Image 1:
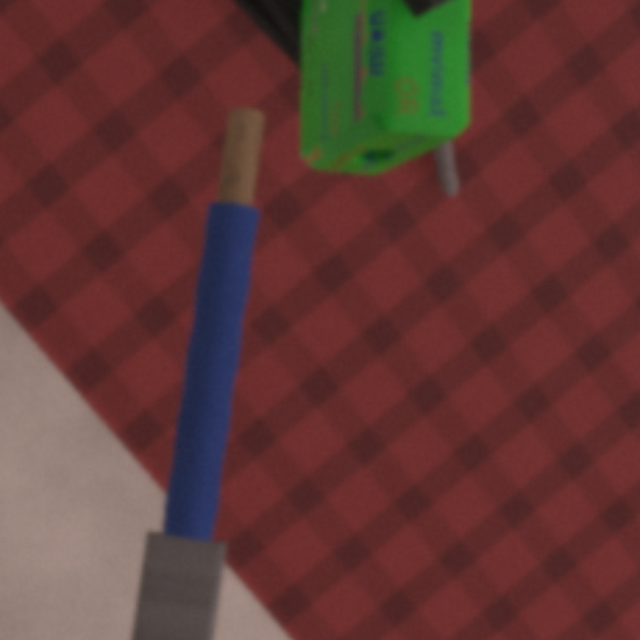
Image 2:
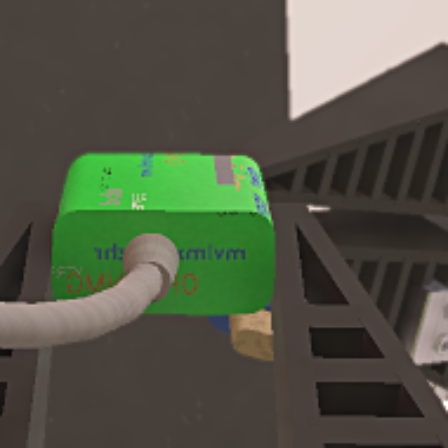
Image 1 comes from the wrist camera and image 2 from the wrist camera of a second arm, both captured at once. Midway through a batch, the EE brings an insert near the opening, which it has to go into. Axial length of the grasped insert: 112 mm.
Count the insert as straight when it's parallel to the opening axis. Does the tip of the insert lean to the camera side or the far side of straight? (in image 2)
It leans to the camera side, by 7°.
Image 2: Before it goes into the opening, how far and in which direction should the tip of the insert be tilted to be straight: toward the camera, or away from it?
7° away from the camera
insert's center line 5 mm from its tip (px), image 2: (255, 333)
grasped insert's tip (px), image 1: (246, 117)
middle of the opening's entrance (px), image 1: (375, 156)
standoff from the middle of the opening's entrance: 0 mm
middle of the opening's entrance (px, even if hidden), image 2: (153, 194)
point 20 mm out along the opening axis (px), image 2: (155, 150)
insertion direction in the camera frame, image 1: [0.02, -1.00, 0.04]
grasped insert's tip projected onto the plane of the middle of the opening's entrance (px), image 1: (246, 113)
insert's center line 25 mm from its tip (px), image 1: (212, 351)
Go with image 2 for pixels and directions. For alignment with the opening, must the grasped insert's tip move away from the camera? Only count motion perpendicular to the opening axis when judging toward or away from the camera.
no
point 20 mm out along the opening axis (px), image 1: (373, 324)
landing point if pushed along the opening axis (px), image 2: (257, 346)
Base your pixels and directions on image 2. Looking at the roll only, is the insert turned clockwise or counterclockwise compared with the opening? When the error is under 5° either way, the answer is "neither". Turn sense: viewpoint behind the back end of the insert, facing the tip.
counterclockwise
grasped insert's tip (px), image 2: (257, 344)
